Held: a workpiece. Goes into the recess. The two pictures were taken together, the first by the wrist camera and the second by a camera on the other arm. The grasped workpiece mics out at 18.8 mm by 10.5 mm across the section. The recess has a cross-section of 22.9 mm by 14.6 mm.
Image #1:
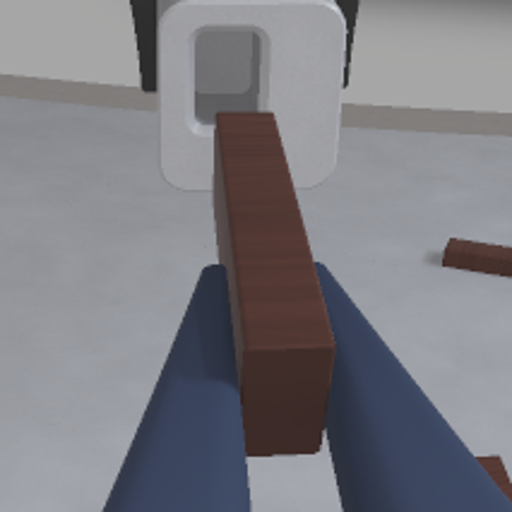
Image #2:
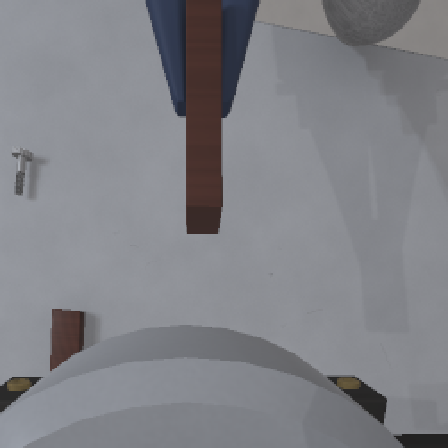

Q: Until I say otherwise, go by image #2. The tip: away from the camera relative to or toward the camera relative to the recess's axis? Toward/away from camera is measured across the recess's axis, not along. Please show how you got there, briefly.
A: Image #2: tip at (203, 221), recess at (203, 350)
Image #1: tip at (242, 158), recess at (227, 82)
Let g be the gap along the axis, d the offset away from image #2's camera, and s the offset to the right in image #2
s ≈ 0.1 mm
In image #2 it looks 39.1 mm out along the axis: 0.99 g - 0.13 d = 39.1
In image #1 it looks 13.9 mm out along the axis: 0.4 g + 0.9 d - 0.2 s = 13.9
Solving: g = 39.2 mm, d = -2.0 mm
=> Toward
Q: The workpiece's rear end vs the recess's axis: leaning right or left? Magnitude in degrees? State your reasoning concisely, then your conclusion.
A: Tip at (203, 221)
50 mm back along its center line: (203, 60)
If it were straight, that would be at (202, 61)
The difference has a component of 0.2 px right
At about 3.25 px/mm, that's 0.2 / 3.25 = 0.1 mm
Its rear end leans asin(0.1 / 50) = 0° that way
=> 0 deg
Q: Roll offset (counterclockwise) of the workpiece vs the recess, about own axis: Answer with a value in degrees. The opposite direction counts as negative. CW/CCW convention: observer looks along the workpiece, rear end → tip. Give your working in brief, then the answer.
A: Across its tip, its midline runs from (185, 221) to (220, 221)
Matched to the recess, that would run from (185, 221) to (220, 221)
So it's rolled about 0°
=> 0
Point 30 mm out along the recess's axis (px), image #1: (238, 144)
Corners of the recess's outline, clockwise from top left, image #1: (195, 34), (262, 33), (258, 128), (194, 129)
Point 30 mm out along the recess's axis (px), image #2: (202, 253)
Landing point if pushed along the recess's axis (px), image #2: (203, 349)
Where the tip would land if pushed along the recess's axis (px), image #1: (227, 74)
